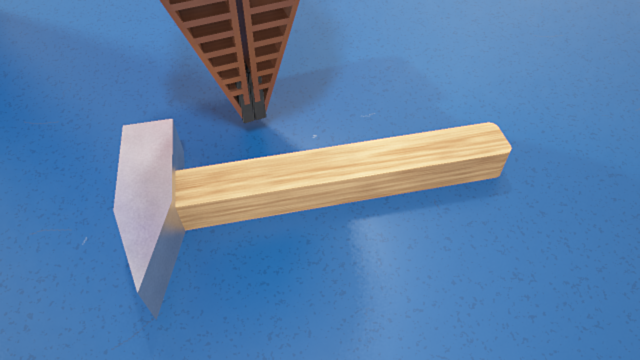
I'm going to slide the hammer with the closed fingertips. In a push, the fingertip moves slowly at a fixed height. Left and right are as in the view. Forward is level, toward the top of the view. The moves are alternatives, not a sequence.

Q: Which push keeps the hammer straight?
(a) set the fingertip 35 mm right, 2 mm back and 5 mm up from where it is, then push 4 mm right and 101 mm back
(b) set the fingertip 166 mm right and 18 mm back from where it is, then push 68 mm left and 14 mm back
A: (b)
